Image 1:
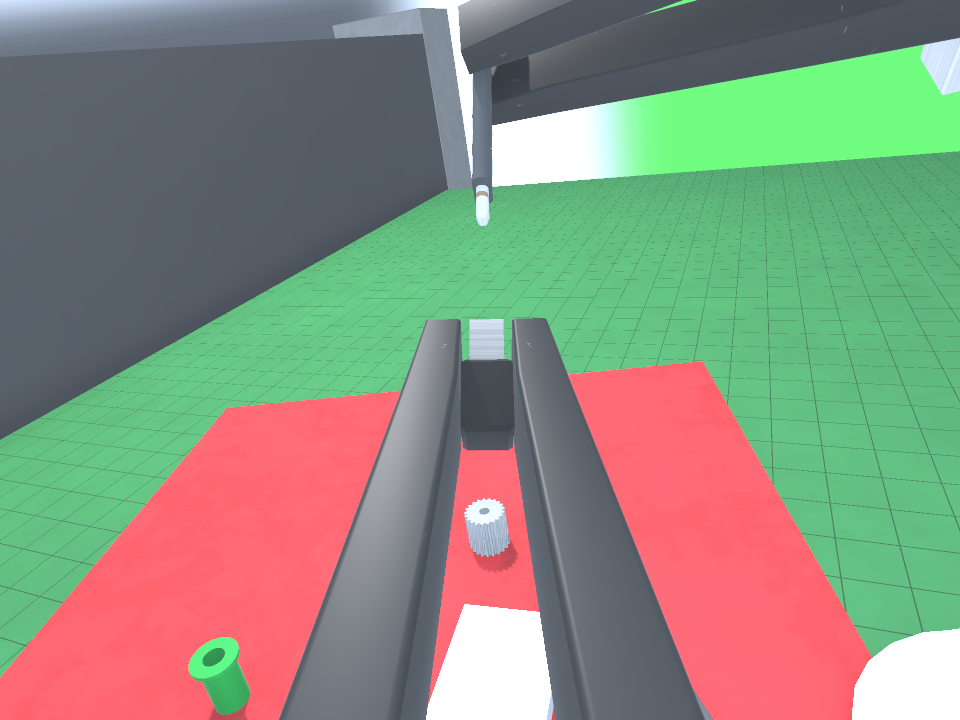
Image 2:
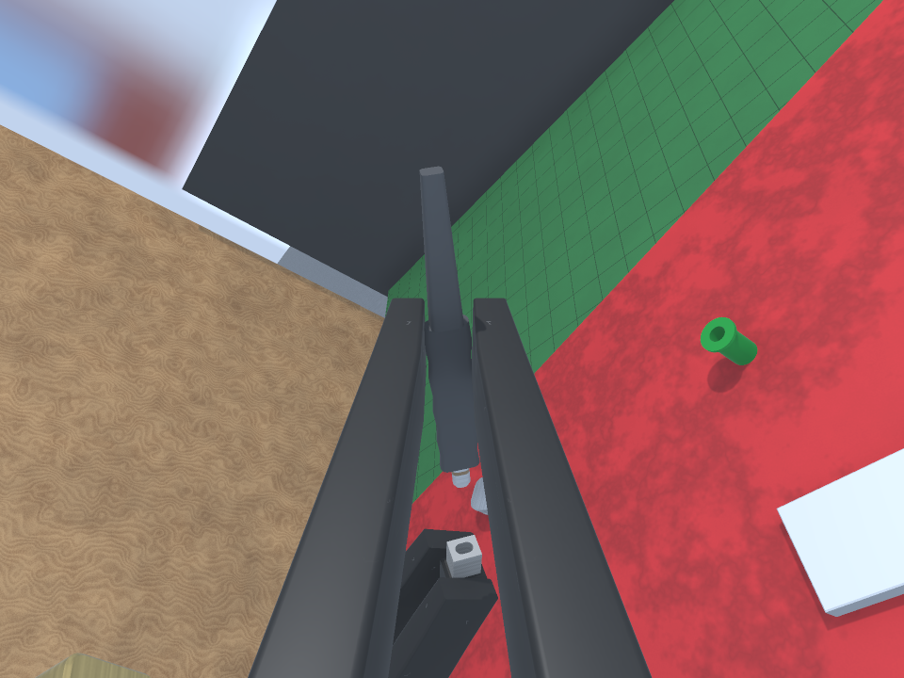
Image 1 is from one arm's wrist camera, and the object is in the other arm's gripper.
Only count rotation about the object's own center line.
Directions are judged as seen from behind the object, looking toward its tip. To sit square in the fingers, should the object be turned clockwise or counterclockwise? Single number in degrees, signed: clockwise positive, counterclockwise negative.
11.2

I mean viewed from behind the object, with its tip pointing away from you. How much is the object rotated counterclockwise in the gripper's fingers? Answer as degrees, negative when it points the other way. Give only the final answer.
11.2

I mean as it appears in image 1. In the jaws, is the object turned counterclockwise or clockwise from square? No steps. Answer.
Clockwise

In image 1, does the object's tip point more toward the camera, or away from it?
Toward
